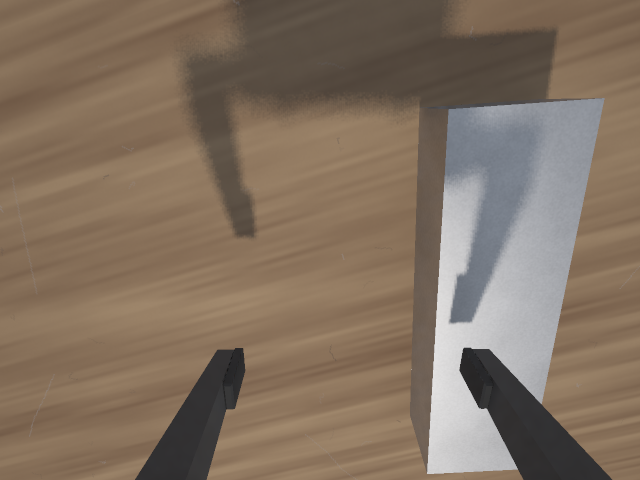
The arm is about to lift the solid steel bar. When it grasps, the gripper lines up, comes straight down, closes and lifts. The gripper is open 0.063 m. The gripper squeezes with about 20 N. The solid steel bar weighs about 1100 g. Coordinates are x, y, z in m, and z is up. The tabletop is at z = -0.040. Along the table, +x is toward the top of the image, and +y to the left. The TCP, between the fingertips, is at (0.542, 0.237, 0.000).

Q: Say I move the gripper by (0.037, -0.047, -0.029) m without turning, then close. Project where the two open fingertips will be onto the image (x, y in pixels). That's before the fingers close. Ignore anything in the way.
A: (394, 209) and (584, 209)

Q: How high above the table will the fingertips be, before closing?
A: 0.011 m

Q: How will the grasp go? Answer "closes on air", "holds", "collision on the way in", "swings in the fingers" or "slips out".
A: swings in the fingers

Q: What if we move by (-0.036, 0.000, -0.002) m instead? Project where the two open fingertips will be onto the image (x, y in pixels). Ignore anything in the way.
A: (253, 443) and (442, 442)

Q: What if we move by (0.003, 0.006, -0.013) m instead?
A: (232, 324) and (428, 323)

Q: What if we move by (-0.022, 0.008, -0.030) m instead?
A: (243, 352) and (404, 352)

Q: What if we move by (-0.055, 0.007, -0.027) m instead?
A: (250, 421) and (400, 421)

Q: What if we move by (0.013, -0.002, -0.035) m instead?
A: (266, 267) and (436, 267)

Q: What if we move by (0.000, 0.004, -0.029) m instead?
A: (249, 305) and (420, 305)

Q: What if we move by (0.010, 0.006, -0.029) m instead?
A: (242, 281) and (418, 281)
